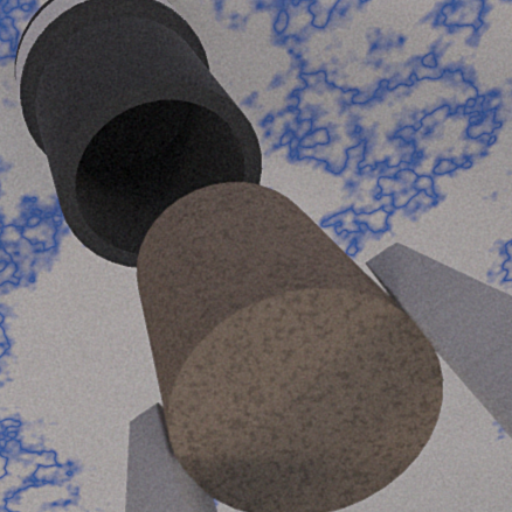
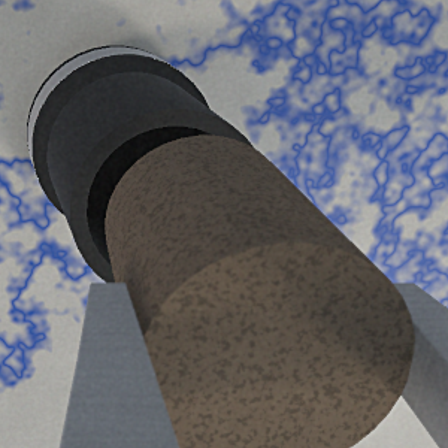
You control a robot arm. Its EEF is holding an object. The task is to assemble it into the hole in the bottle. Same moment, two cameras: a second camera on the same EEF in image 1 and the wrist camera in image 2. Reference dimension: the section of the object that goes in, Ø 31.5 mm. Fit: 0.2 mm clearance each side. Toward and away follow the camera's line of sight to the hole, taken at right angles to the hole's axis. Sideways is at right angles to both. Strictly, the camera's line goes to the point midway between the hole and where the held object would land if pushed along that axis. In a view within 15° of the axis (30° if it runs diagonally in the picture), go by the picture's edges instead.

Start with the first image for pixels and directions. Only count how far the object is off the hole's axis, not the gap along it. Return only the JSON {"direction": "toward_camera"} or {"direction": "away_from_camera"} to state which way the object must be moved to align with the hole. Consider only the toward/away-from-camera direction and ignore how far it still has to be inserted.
{"direction": "toward_camera"}

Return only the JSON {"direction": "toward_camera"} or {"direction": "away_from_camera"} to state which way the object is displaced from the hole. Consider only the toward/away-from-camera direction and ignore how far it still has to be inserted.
{"direction": "away_from_camera"}

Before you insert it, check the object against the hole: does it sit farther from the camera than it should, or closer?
Farther

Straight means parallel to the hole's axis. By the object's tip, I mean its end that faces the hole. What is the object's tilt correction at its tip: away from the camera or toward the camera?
The tip needs 7° toward the camera.

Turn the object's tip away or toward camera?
toward

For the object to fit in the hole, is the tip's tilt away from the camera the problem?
Yes

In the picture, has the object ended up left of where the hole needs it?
No
